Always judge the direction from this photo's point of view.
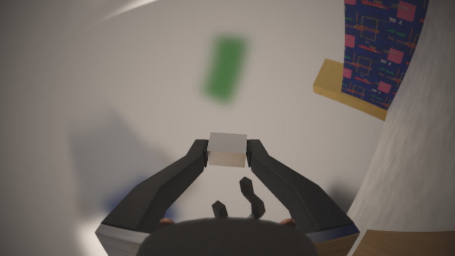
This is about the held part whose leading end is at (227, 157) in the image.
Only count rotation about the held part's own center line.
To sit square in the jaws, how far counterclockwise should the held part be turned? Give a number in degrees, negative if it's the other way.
6

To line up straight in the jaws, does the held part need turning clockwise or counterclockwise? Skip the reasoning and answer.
Counterclockwise

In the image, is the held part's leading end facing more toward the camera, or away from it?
Away
